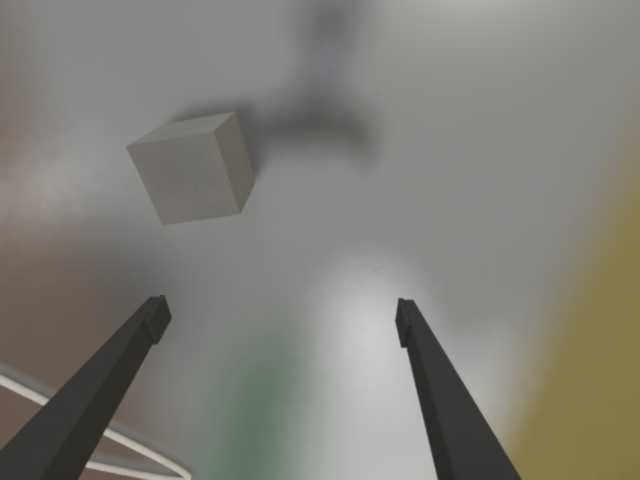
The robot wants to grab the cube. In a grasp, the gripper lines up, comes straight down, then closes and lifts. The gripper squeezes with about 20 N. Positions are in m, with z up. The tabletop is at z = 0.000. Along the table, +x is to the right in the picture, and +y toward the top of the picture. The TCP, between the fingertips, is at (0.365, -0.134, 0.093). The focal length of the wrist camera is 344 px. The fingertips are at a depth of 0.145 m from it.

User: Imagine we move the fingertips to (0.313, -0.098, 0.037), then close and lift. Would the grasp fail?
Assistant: No

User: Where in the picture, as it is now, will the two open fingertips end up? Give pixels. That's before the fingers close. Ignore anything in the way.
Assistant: (96, 174) and (283, 175)

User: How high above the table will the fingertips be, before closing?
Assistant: 0.037 m

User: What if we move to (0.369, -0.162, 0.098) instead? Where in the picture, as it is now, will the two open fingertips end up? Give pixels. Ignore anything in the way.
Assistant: (188, 358) and (400, 362)

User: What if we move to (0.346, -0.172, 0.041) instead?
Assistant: (186, 292) and (343, 294)

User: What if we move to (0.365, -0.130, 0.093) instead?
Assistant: (166, 299) and (397, 302)

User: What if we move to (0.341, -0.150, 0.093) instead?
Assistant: (123, 331) and (337, 334)

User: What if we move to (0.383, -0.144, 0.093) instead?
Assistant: (215, 323) and (436, 326)

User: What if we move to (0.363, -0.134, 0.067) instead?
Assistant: (185, 269) and (382, 271)

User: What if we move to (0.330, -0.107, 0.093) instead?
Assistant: (63, 252) and (312, 254)
